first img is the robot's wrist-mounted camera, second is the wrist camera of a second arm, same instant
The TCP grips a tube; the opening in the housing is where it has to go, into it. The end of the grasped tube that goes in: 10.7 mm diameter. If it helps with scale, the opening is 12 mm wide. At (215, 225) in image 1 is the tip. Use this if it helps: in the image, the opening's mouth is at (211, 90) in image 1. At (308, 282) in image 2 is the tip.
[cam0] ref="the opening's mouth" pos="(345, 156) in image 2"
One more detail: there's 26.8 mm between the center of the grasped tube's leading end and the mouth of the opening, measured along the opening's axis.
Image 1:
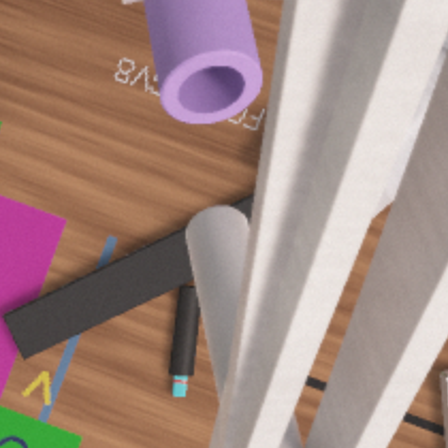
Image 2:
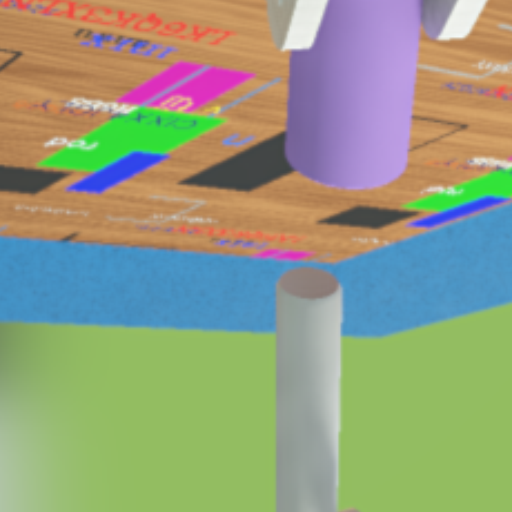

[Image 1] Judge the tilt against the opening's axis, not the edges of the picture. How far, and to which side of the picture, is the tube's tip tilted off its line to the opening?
2° to the left

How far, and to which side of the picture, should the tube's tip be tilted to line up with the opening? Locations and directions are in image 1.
2° to the right

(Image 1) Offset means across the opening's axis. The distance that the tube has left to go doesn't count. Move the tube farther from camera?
No

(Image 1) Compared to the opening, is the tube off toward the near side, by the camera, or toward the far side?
Toward the far side, 4 mm.

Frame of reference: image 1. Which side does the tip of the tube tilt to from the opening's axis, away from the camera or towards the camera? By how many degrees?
Away, 6°

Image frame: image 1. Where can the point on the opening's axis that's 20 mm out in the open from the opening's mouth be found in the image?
(228, 177)

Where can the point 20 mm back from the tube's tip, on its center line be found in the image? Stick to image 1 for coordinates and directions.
(235, 314)

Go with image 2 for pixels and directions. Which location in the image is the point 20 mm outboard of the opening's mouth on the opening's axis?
(337, 262)

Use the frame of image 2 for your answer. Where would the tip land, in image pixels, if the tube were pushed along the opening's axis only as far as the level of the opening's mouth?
(317, 144)

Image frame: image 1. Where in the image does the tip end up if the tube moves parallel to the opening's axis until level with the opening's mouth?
(193, 108)
